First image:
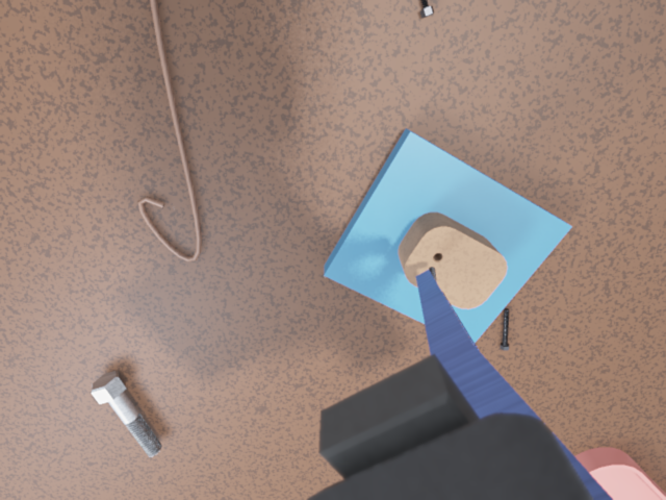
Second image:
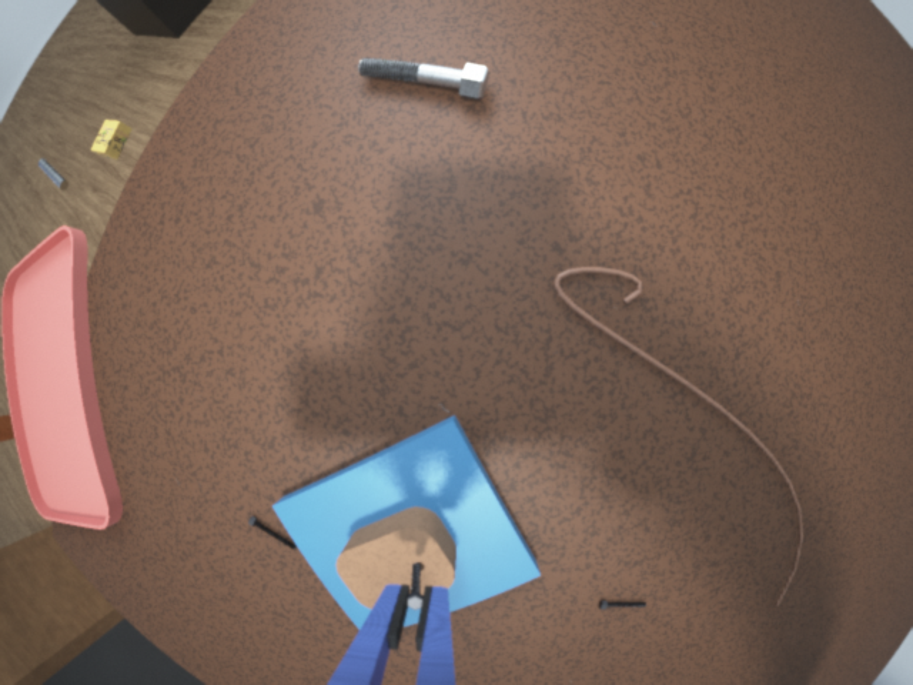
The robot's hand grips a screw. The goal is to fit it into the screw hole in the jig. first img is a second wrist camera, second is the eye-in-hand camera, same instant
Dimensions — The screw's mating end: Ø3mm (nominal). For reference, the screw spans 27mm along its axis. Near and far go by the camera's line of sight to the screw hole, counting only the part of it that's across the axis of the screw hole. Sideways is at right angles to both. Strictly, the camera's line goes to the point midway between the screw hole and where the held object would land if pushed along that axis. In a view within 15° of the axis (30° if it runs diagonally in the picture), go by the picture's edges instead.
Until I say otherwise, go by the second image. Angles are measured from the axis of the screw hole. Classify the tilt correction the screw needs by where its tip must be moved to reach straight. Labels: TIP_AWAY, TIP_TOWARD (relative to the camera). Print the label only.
TIP_TOWARD
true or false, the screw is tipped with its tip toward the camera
false
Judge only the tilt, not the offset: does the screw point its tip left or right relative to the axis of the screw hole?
Left
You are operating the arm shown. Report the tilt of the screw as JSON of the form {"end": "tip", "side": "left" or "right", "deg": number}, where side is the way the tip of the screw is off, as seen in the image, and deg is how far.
{"end": "tip", "side": "left", "deg": 5.0}
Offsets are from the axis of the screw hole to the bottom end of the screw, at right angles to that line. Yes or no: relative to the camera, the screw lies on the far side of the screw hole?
No
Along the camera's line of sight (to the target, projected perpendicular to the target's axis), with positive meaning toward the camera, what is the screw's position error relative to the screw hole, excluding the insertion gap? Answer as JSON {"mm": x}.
{"mm": 5}
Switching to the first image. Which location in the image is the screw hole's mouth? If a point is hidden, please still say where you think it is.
(438, 257)
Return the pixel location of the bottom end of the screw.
(431, 269)
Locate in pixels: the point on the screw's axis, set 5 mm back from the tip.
(432, 274)
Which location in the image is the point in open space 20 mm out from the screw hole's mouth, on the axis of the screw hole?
(450, 278)
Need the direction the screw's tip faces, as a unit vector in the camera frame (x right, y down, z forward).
[0.18, -0.38, 0.91]
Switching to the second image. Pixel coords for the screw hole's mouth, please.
(418, 567)
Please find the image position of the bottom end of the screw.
(416, 566)
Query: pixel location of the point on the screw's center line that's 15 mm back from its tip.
(415, 585)
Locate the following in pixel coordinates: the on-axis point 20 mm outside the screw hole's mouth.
(411, 598)
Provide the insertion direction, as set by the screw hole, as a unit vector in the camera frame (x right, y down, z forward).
[0.01, -0.01, 1.00]
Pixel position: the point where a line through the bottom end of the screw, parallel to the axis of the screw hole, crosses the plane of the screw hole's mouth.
(418, 556)
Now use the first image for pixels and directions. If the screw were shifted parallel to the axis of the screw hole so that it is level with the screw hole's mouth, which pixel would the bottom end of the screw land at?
(428, 262)
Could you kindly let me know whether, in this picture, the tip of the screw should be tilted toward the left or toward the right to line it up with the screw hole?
The tip should be tilted toward the left.
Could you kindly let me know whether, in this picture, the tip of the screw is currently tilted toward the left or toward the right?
The tip is tilted toward the right.
